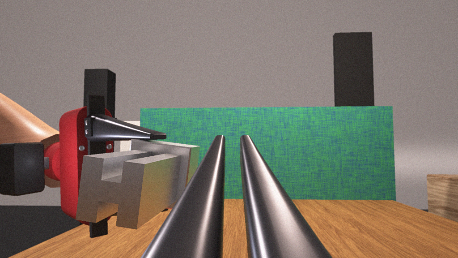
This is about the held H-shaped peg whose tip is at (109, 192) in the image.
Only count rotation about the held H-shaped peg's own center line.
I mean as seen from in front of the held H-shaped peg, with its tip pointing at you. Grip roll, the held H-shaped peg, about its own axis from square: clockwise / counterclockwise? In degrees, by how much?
9° clockwise
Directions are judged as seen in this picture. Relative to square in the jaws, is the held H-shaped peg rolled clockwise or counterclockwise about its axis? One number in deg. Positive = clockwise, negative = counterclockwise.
9
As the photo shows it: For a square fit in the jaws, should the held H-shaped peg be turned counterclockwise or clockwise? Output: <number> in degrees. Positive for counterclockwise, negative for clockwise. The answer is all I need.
9
